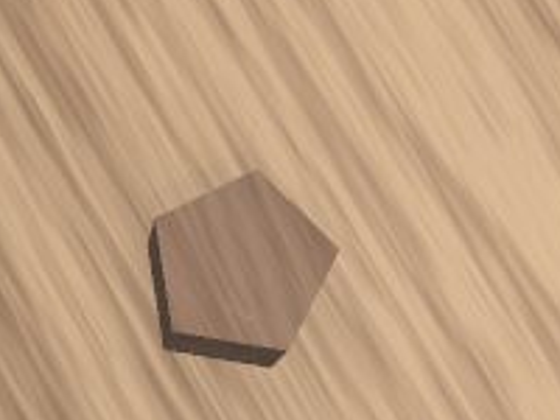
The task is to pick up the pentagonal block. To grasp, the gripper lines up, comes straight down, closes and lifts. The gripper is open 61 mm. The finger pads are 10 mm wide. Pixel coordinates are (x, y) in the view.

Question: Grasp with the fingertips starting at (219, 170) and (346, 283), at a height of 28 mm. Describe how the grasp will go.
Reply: It's held firmly, and lifts cleanly.
